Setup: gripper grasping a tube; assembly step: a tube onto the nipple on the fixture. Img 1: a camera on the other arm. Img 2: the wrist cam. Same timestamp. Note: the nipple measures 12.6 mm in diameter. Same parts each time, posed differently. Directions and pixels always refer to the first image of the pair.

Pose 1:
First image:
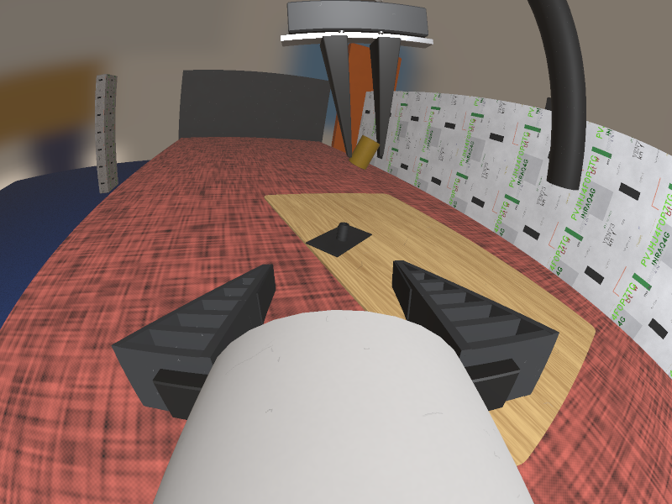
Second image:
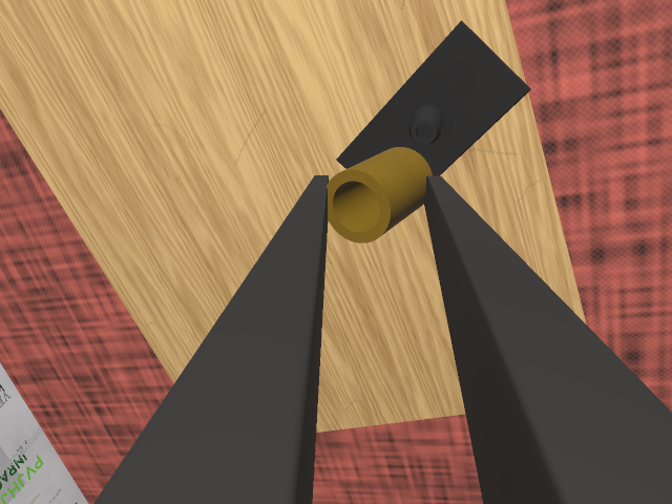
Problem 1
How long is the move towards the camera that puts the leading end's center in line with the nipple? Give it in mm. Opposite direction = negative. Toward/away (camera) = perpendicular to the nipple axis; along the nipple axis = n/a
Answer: -4.3
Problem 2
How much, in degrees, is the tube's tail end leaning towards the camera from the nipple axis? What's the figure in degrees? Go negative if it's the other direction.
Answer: 0
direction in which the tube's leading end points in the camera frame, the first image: [-0.45, 0.75, 0.47]

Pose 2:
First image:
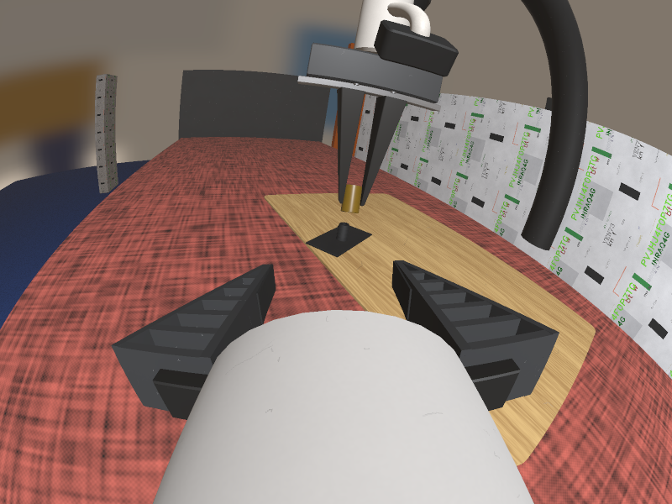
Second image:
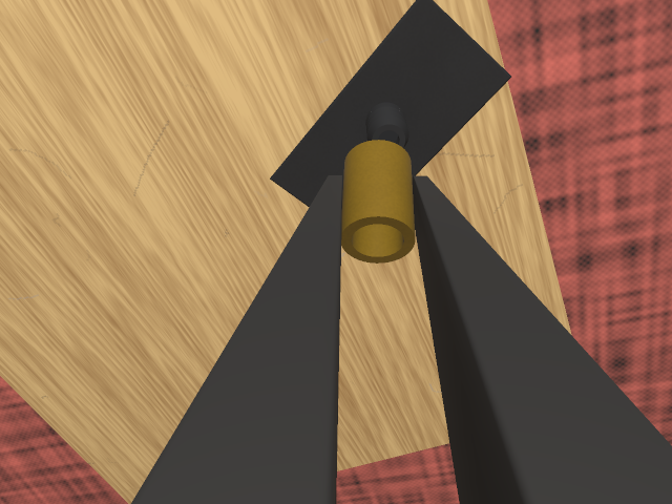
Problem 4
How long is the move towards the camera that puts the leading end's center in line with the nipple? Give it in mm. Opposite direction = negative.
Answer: +3.3
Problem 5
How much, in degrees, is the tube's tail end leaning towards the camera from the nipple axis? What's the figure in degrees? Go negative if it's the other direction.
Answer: -20
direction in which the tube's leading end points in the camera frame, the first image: [-0.13, 0.98, 0.16]

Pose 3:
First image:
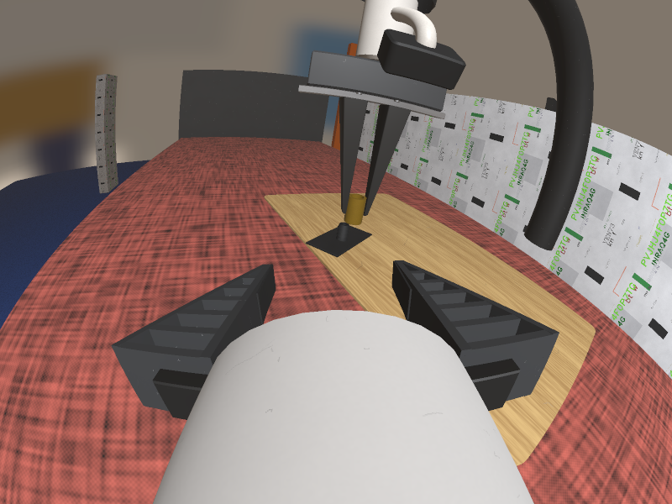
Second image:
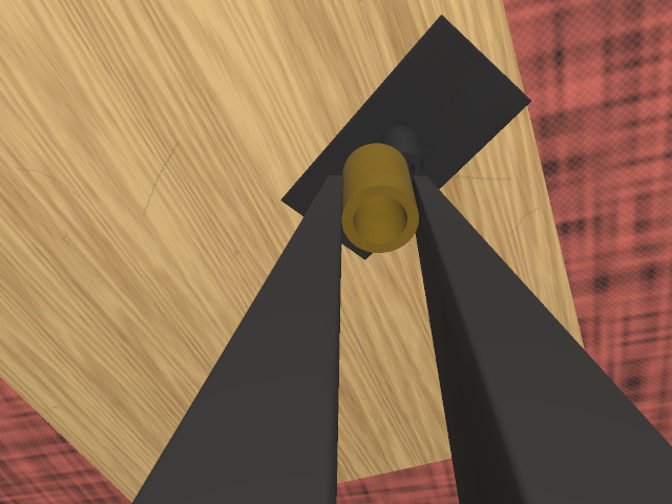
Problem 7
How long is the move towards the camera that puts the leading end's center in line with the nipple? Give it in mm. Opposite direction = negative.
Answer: +2.1
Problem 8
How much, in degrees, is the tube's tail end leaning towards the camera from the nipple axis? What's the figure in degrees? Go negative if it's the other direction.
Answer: +2
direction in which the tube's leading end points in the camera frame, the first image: [-0.14, 0.84, 0.52]

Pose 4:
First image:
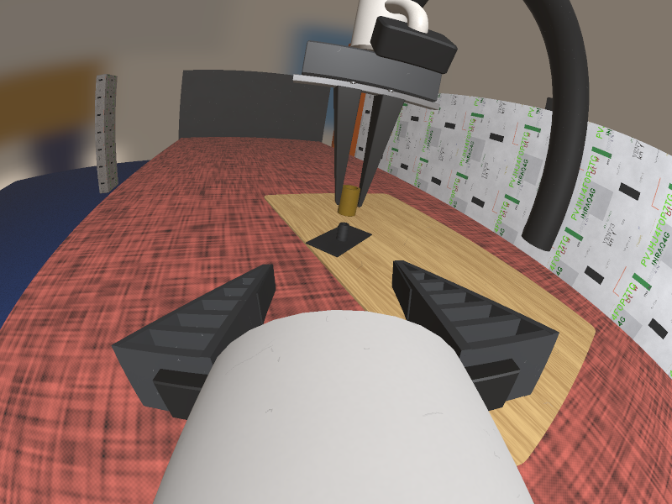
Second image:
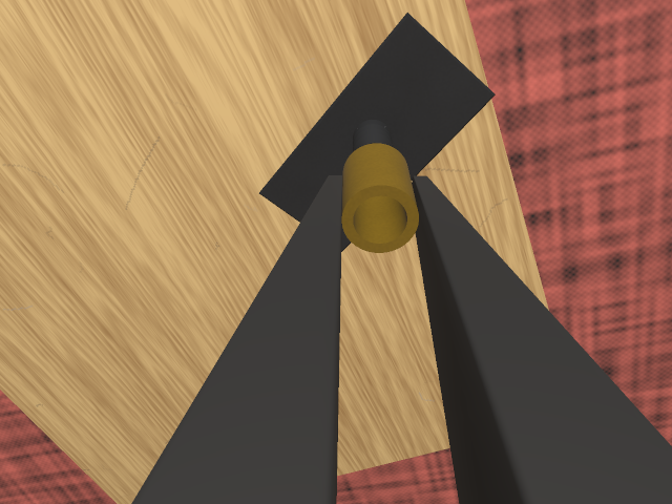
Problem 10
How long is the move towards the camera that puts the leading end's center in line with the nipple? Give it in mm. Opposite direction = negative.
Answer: 0.0
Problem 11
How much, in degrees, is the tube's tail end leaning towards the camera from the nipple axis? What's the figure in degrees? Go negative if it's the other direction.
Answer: 0
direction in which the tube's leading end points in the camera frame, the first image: [-0.16, 0.86, 0.49]

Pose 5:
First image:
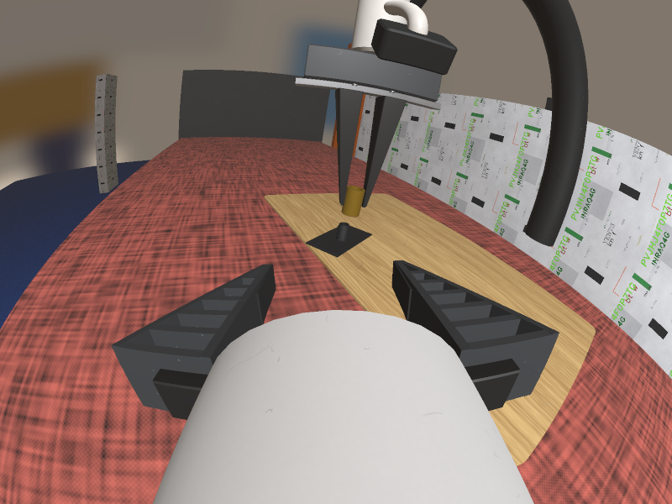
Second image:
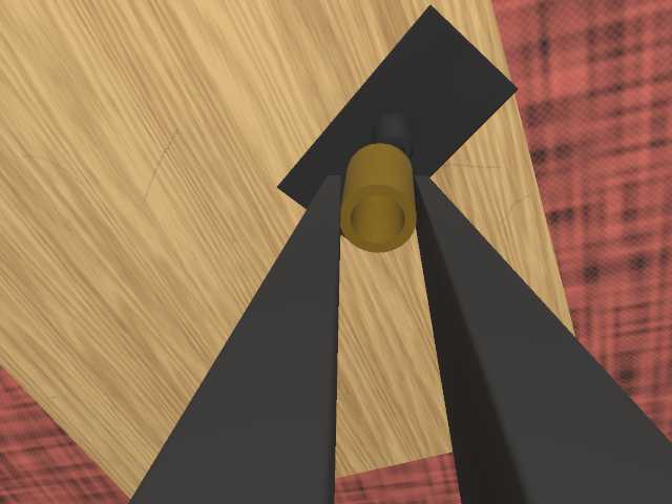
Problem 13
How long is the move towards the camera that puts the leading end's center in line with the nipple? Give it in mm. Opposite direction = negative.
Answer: +3.3
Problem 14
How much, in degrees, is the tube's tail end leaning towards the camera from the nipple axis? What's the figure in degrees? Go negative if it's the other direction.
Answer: 0
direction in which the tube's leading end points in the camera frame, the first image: [-0.19, 0.85, 0.49]
